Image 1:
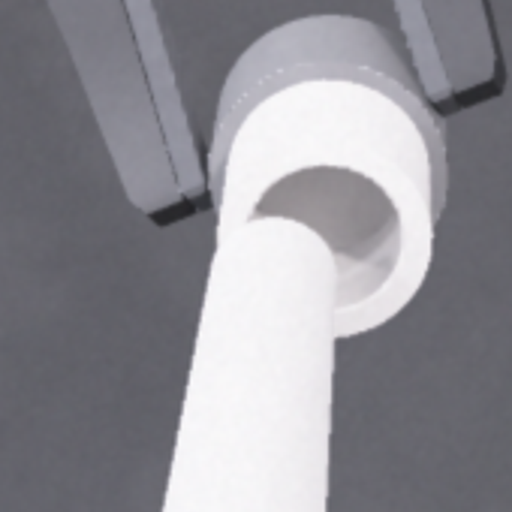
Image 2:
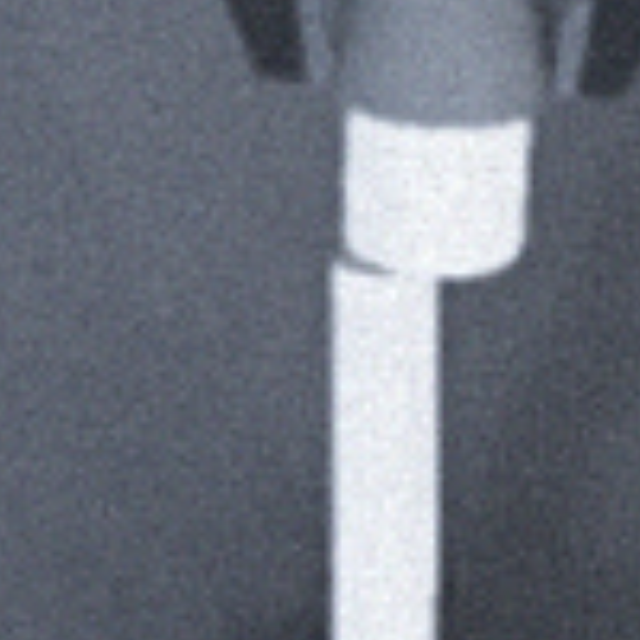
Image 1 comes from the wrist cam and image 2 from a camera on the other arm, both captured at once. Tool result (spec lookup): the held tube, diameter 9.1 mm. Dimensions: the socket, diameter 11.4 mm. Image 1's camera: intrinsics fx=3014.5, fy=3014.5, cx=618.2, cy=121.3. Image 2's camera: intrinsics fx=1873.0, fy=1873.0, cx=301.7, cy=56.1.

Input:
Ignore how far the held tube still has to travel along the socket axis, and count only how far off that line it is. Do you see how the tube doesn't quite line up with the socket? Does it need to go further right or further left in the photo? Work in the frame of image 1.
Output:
It needs to go further right.
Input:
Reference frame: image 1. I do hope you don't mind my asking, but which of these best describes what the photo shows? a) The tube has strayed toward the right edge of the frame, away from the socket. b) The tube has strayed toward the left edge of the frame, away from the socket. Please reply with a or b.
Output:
b
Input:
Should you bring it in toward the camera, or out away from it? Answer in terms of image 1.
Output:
In toward the camera
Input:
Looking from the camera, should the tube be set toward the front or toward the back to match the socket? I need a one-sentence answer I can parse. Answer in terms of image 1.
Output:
It should be set toward the front.
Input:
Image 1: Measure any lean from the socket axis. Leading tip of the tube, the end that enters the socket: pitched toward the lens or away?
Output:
Away
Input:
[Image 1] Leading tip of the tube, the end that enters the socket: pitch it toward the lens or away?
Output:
Toward the lens
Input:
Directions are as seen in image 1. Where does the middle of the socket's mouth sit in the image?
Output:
(325, 239)
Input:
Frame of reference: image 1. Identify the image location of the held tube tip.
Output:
(273, 278)
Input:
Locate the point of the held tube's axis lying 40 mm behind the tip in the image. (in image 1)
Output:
(251, 462)
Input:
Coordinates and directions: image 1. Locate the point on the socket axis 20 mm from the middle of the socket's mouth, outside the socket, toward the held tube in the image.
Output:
(318, 347)
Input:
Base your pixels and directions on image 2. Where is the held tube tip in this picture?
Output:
(384, 259)
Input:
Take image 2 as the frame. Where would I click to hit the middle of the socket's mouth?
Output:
(432, 237)
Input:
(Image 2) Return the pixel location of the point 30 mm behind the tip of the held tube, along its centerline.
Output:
(385, 564)
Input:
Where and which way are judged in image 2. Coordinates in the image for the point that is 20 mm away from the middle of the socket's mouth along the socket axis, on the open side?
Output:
(421, 435)
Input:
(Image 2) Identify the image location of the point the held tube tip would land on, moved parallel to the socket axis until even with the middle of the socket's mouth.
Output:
(385, 232)
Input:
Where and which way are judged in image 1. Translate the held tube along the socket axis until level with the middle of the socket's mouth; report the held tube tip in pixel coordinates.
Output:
(275, 265)
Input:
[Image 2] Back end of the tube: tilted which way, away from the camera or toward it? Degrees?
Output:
Toward the camera, 6°
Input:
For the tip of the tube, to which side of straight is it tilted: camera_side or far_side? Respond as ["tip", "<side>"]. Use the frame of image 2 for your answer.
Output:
["tip", "far_side"]
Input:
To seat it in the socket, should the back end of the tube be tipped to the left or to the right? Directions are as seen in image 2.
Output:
left
